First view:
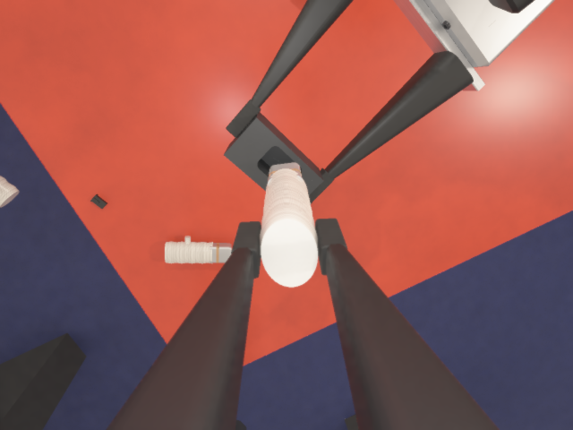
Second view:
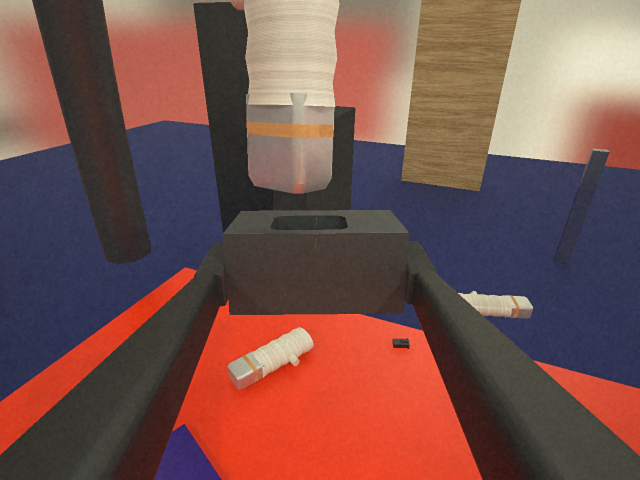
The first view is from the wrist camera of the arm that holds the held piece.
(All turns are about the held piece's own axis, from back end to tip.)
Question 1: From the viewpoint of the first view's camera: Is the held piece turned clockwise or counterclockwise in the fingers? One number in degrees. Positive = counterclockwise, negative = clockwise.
4.9
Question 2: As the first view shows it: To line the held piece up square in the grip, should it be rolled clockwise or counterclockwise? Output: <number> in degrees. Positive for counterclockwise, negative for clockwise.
-4.9
